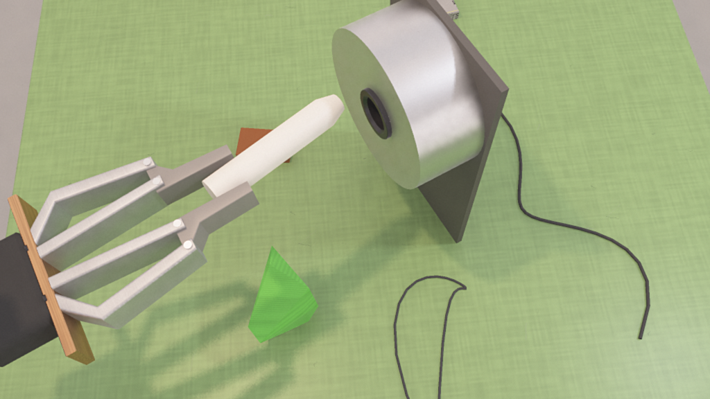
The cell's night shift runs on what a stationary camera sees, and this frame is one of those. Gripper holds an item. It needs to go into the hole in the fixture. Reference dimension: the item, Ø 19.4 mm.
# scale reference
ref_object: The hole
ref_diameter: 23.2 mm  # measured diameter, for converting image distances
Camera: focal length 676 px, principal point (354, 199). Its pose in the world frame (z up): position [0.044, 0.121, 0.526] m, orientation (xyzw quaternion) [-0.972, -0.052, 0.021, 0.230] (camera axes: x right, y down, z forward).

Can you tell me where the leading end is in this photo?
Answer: (338, 102)
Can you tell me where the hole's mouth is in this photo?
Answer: (373, 115)
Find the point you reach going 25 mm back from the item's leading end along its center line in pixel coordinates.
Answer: (307, 124)
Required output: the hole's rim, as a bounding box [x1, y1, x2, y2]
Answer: [364, 98, 382, 131]
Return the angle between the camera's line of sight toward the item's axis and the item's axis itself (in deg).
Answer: 70
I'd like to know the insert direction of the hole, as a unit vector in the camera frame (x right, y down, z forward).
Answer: [0.87, -0.45, 0.21]
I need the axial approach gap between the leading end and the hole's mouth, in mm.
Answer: 18.4
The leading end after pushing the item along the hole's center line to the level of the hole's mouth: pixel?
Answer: (363, 90)
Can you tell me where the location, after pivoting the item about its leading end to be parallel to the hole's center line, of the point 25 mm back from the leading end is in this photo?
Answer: (303, 119)
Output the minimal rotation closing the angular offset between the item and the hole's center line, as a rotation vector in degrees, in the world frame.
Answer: [0, 0, -12]
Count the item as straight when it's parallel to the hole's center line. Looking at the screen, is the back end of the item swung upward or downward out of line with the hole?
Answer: downward
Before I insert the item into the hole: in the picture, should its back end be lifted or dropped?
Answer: Lifted
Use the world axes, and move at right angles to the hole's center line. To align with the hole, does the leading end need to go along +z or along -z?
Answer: -z
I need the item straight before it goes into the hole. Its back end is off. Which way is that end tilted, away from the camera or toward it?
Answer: Toward the camera.
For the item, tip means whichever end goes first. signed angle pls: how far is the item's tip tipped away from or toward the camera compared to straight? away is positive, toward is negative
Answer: +6°
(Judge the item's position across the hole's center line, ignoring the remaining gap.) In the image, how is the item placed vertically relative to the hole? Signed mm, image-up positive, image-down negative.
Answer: +16.8 mm
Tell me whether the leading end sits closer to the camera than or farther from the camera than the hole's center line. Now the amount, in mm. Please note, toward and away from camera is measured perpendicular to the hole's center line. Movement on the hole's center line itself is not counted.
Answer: Unclear from this view: somewhere between 11.0 mm closer and 1.0 mm closer. A closer look or another angle would help.
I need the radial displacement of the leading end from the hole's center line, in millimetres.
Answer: 17.2
